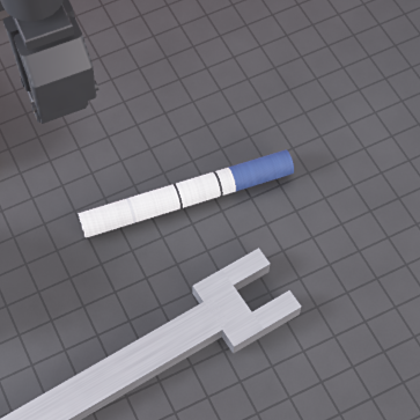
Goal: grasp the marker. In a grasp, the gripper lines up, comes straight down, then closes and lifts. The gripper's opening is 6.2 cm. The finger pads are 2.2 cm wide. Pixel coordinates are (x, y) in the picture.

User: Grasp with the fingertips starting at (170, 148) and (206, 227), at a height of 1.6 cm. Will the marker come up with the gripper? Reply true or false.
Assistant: false
